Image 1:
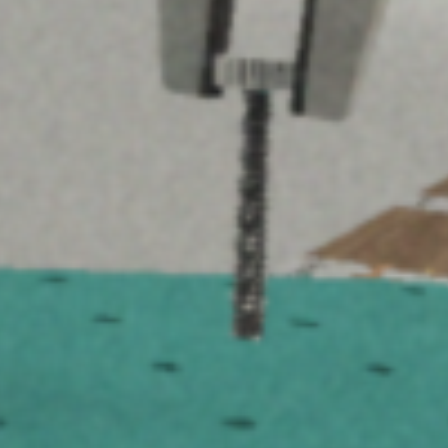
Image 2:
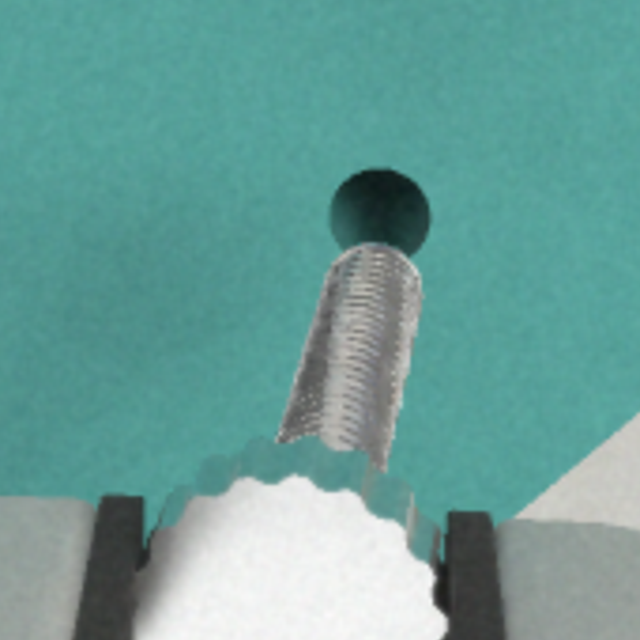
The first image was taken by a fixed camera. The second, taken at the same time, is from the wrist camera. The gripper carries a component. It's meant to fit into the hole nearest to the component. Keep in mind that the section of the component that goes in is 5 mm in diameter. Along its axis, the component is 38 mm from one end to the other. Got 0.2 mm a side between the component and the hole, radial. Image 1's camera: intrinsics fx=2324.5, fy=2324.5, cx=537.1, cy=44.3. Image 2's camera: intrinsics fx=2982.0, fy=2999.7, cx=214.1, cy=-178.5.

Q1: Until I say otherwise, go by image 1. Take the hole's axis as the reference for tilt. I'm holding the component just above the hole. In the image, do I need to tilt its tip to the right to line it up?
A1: No

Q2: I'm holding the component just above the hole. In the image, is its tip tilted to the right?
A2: Yes

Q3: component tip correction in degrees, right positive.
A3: -3

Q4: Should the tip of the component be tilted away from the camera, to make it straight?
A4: Yes

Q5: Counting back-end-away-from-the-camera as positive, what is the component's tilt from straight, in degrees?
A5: 2 degrees

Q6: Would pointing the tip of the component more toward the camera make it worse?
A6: Yes
